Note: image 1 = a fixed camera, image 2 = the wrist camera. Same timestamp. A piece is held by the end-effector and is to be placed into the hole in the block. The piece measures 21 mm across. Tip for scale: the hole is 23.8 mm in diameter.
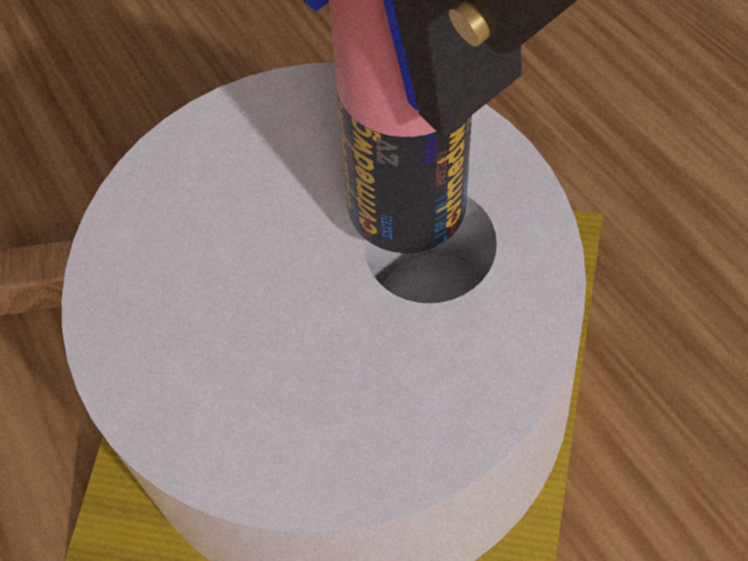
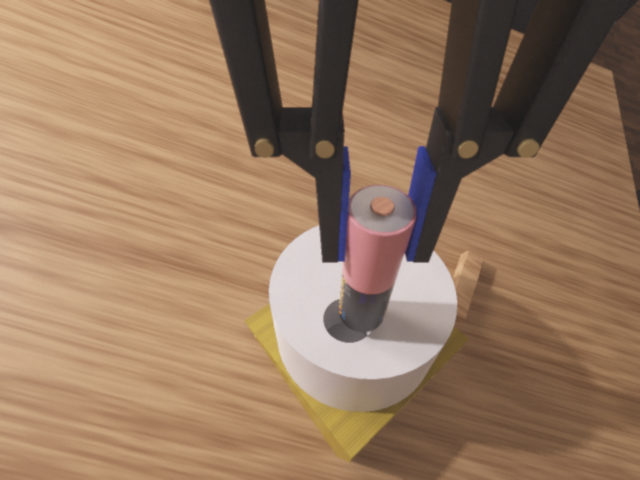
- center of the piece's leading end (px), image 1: [406, 203]
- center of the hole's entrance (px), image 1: [430, 243]
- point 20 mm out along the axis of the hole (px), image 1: [425, 186]
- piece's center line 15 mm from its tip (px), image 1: [406, 154]
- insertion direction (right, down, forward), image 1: [0.08, 0.45, 0.89]
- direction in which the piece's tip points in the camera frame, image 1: [0.03, 0.48, 0.88]
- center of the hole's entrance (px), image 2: [348, 319]
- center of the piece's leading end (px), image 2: [361, 311]
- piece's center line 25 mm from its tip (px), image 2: [367, 283]
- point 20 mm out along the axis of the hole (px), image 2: [351, 296]
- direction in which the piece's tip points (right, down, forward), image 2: [0.00, 0.60, 0.80]
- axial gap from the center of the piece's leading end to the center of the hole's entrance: 7.4 mm
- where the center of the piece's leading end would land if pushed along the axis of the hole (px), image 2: [360, 318]
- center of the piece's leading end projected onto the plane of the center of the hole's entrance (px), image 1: [409, 223]
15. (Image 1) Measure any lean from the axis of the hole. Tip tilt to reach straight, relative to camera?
2° away from the camera.
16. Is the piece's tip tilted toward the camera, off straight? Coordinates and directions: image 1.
Yes.
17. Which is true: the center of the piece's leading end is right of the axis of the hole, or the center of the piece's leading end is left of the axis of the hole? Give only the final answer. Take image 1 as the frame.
left
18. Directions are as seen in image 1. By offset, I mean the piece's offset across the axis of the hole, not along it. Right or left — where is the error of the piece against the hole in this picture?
Left
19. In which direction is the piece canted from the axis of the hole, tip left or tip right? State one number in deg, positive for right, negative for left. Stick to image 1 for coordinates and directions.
-3
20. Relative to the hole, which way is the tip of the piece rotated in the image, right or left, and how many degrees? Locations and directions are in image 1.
Left, 3 degrees
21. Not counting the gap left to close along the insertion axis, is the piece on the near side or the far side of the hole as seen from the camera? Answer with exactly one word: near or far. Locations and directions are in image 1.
far
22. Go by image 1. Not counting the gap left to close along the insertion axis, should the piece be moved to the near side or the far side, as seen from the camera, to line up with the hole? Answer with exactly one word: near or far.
near
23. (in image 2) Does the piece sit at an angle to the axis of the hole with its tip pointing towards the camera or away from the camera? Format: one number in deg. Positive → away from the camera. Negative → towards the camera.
3
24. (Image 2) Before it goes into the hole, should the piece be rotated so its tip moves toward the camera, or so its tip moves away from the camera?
It should be rotated so its tip moves toward the camera.
